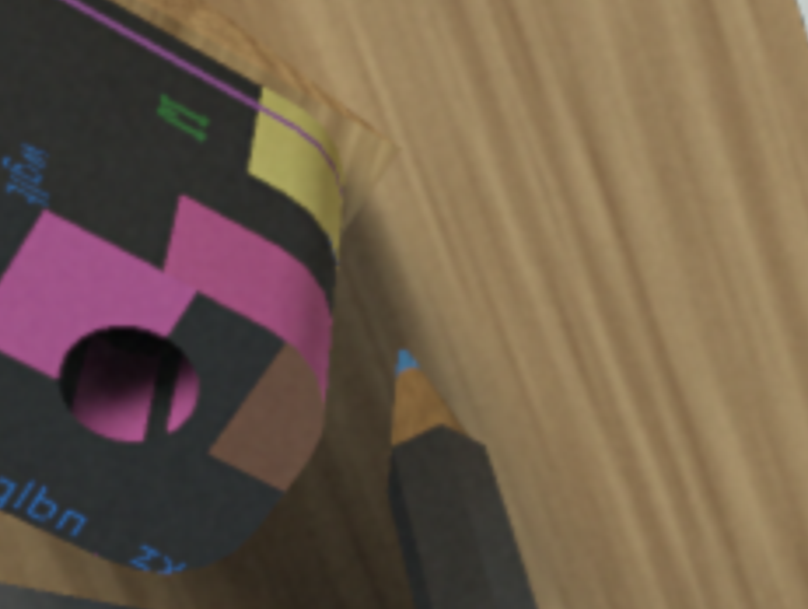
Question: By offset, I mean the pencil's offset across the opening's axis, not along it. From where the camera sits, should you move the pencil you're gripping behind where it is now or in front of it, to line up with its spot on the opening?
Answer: Behind
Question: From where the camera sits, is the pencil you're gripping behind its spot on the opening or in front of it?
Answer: In front
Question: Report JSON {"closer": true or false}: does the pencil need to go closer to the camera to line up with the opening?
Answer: {"closer": false}
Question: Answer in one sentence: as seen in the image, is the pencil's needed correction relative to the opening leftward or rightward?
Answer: Its needed correction is leftward.
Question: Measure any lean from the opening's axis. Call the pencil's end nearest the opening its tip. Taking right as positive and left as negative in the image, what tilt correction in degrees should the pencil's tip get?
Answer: 9.1°
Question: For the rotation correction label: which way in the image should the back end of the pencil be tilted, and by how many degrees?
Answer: Left, 9.1°
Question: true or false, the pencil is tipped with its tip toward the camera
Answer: false
